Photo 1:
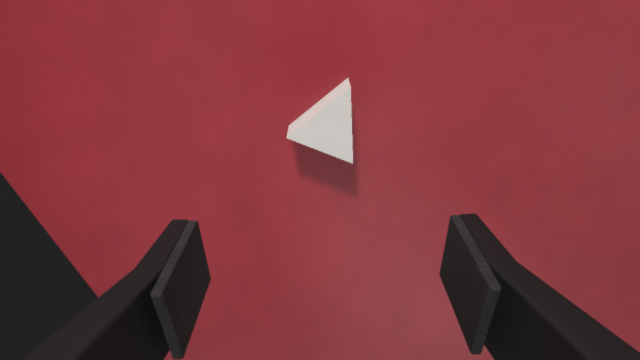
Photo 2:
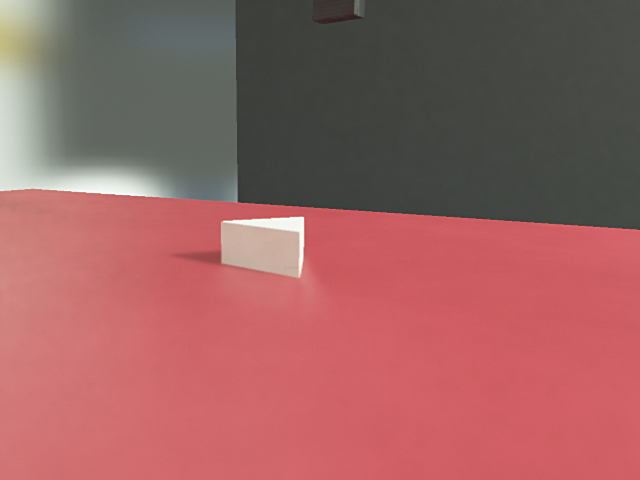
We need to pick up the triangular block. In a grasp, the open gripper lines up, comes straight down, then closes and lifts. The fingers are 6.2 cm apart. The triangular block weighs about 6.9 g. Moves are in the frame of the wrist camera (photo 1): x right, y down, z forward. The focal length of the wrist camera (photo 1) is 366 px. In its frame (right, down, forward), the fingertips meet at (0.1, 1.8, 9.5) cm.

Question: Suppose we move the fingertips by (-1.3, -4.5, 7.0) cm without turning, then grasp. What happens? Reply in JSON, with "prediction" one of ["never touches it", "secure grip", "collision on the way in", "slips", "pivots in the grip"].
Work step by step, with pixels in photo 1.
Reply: Open fingertips: (226, 120) and (363, 117)
Their height above the table: 0.6 cm
Way in: clear.
The fingers overlap it by 0.9 cm from their tips.
Width at the pads: 2.8 cm
Once gripped, the pads press on it head-on.
Weight: about 6.9 g
Center of mass: (329, 124), 0.3 cm horizontally from the middle of where it's gripped
The pads can hold that.
Answer: {"prediction": "secure grip"}

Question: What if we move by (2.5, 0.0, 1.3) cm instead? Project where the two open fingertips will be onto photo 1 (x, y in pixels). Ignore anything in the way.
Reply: (304, 241) and (515, 237)

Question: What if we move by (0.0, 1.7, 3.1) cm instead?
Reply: (233, 280) and (413, 277)

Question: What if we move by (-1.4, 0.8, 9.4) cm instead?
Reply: (235, 231) and (354, 229)

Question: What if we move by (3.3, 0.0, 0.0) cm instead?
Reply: (331, 250) and (570, 245)

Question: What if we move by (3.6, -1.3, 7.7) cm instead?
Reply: (333, 191) and (464, 188)

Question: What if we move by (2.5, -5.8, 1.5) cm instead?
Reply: (304, 47) and (510, 42)

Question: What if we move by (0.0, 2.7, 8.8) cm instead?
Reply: (260, 271) and (384, 269)

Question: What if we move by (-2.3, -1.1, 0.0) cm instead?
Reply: (116, 206) and (355, 201)
